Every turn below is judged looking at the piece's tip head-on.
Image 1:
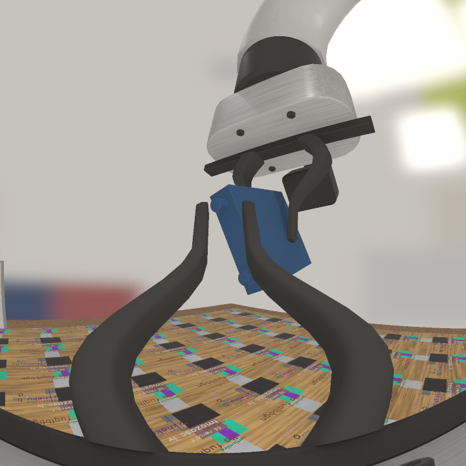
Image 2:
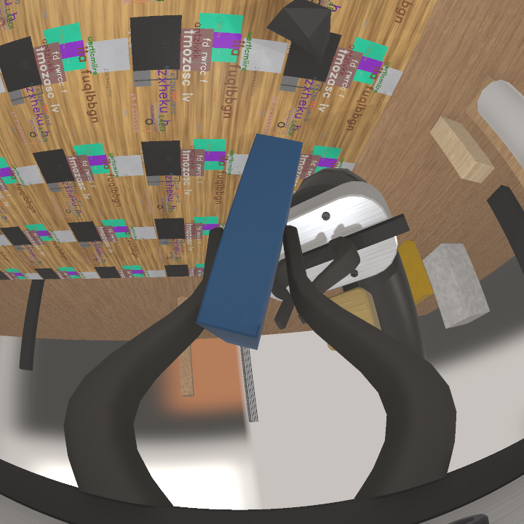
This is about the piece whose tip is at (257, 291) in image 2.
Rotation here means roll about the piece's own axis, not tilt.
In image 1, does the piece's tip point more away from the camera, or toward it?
toward

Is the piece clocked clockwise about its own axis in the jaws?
no
